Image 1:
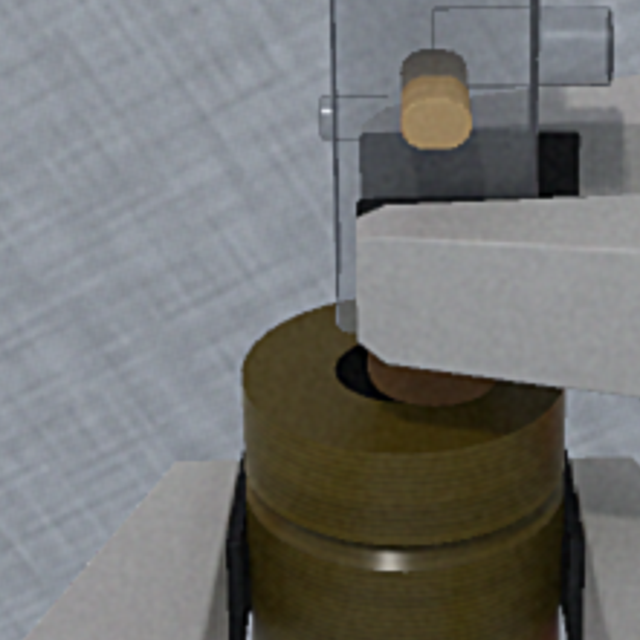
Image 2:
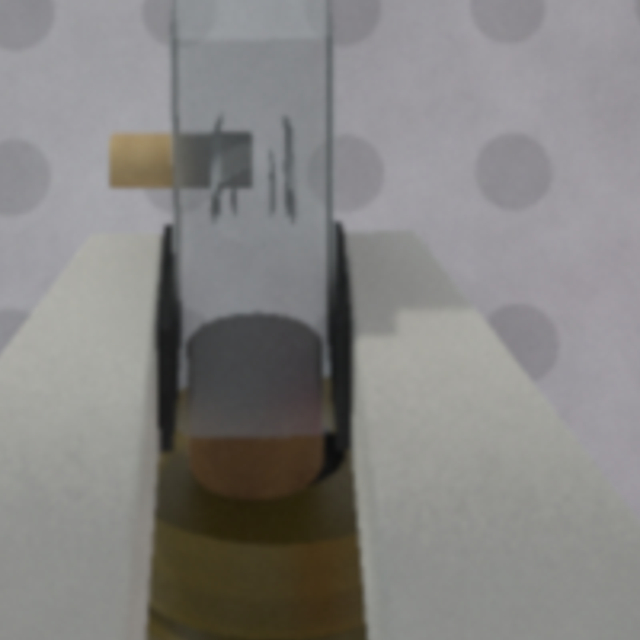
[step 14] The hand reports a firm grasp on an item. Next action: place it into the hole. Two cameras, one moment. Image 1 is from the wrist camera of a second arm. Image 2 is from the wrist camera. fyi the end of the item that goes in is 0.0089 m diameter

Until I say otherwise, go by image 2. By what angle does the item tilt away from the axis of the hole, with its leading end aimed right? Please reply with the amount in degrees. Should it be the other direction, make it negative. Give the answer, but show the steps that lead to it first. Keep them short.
Leading end at (255, 464)
30 mm back along its center line: (251, 35)
If it were straight, that would be at (251, 35)
The difference has a component of 0.0 px right
At about 15.98 px/mm, that's 0.0 / 15.98 = 0.0 mm
Its tail end leans asin(0.0 / 30) = 0° that way
Final answer: 0
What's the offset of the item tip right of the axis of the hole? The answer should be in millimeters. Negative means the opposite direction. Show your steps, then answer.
Leading end at (255, 464), hole at (276, 452)
Gap along the axis ≈ 0.3 mm
Pushed straight in, it lands at (255, 469)
Its miss has a component of 21.1 px left
Scale that way ≈ 15.04 px/mm
Offset = 21.1 / 15.04 = 1.4 mm
Final answer: -1.4
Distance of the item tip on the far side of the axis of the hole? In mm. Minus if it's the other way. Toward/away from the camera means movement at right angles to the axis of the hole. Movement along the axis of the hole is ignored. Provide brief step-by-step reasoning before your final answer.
Image 2: leading end at (255, 464), hole at (276, 452)
Image 1: leading end at (434, 374), hole at (403, 368)
Let g be the gap along the axis, d the offset away from image 2's camera, and s the offset to the right in image 2
s ≈ -1.4 mm
In image 2 it looks -0.8 mm out along the axis: 0.86 g + 0.51 d = -0.8
In image 1 it looks 2.1 mm across the axis (right is positive): -1.0 d + 0.01 s = 2.1
Solving: g = 0.3 mm, d = -2.1 mm
Final answer: -2.1
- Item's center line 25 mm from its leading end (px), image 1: (433, 21)
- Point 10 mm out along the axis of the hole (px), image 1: (402, 234)
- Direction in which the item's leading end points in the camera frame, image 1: [0.01, 0.93, 0.36]
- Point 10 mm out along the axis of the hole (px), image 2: (275, 316)
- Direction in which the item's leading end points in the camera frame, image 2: [0.00, 0.97, 0.25]
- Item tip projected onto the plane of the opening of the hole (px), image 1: (434, 378)
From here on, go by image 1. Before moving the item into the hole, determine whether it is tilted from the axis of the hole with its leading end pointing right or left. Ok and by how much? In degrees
0°
